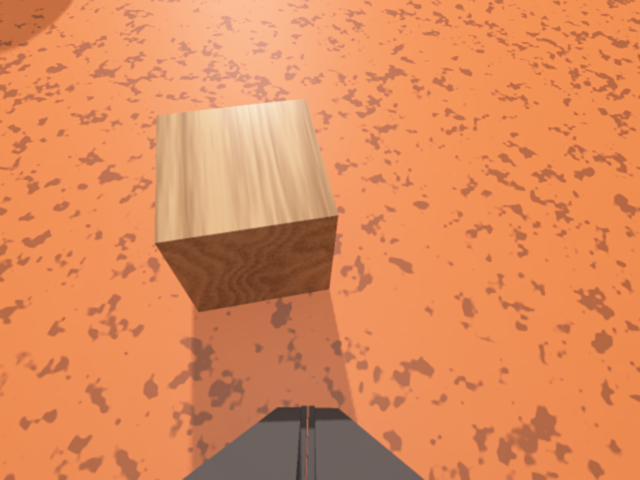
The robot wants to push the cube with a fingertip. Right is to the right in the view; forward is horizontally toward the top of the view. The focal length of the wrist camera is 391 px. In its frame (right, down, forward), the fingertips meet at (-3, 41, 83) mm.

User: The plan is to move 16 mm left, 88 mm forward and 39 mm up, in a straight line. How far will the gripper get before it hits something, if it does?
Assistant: About 33 mm

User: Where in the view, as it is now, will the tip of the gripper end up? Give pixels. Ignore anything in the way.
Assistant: (248, 18)

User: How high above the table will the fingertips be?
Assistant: 47 mm

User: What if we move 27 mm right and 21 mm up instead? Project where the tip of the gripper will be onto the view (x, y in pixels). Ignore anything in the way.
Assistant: (464, 419)

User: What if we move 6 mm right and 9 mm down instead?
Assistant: (334, 436)

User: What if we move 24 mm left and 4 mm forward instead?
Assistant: (194, 409)
